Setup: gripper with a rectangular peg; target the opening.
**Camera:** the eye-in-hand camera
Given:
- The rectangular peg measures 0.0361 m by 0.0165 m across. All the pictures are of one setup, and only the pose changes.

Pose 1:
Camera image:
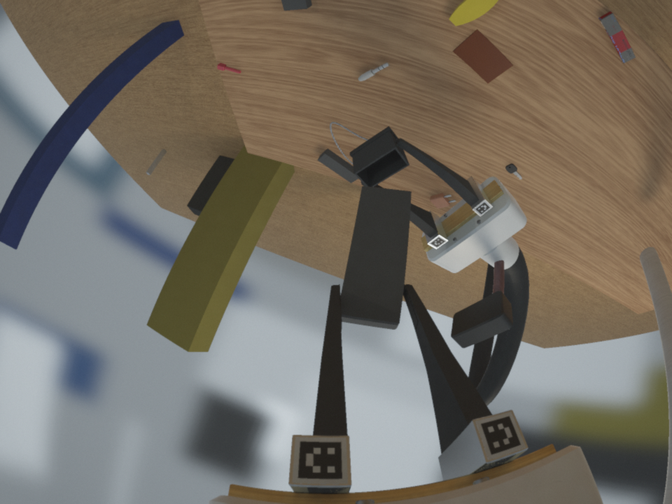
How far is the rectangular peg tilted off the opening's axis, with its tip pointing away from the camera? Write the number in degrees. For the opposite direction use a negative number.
-10
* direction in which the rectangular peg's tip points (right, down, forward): [0.20, -0.88, 0.43]
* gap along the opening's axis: 28 mm

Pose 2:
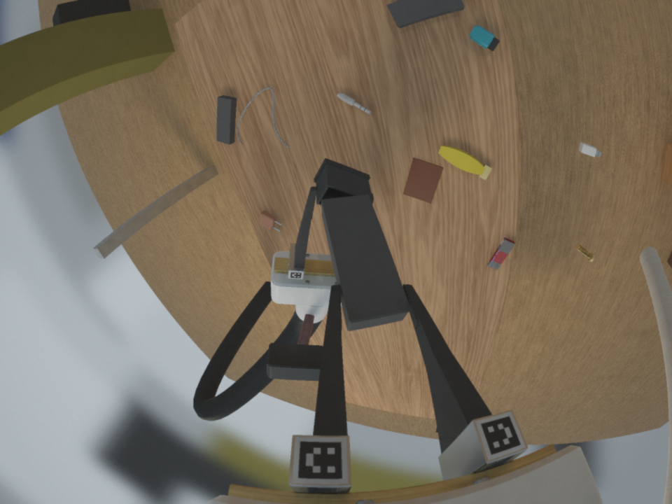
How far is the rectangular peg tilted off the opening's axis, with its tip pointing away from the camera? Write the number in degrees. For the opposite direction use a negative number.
-4
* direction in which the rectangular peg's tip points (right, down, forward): [-0.18, -0.81, 0.56]
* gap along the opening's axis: 8 mm

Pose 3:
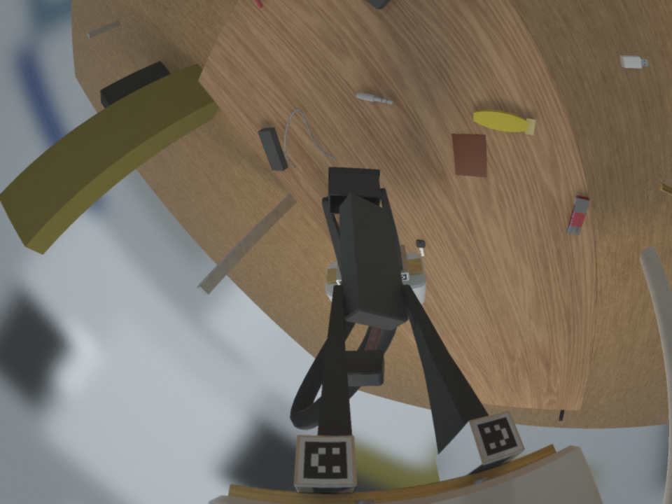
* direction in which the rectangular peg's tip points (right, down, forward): [0.00, -0.78, 0.63]
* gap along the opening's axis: 2 mm

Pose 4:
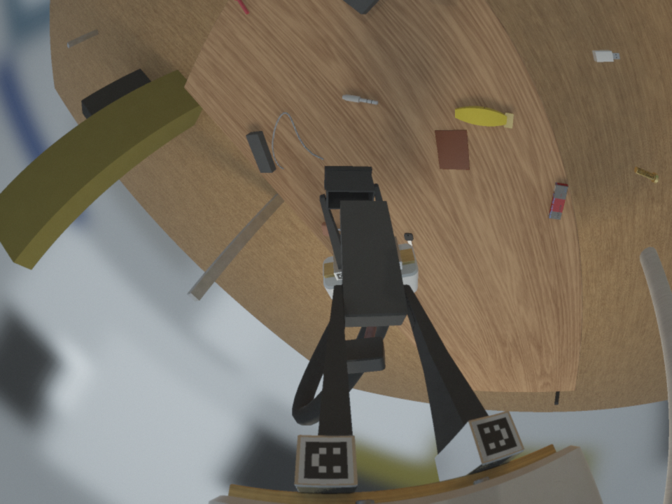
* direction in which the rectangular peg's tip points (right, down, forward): [0.00, -0.78, 0.63]
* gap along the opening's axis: 19 mm

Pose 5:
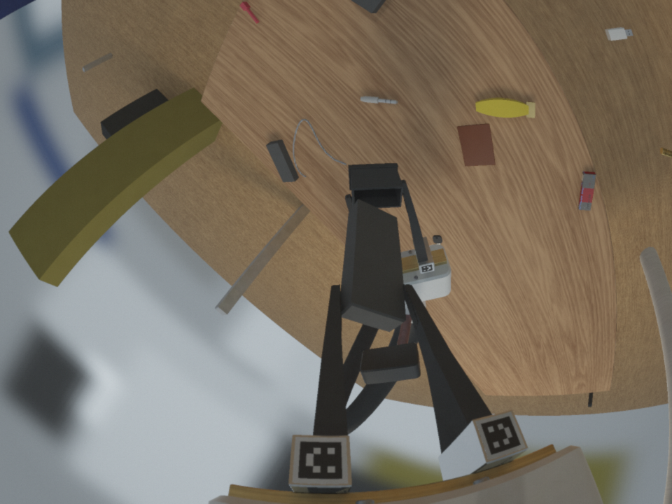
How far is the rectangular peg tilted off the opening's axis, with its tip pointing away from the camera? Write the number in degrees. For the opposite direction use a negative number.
4
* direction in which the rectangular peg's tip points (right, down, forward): [0.10, -0.71, 0.69]
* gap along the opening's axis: 10 mm
